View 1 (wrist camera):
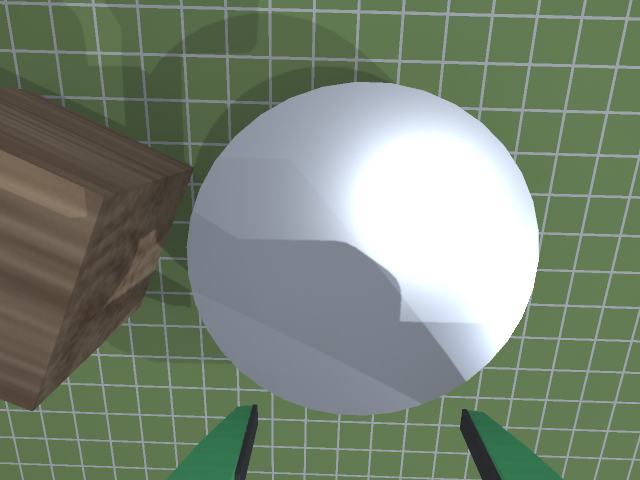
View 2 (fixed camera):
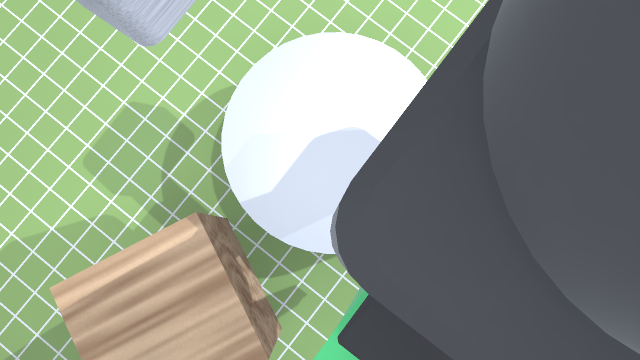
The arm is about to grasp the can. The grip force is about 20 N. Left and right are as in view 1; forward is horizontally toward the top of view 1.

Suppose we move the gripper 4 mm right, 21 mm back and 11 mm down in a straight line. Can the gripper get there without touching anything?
Yes
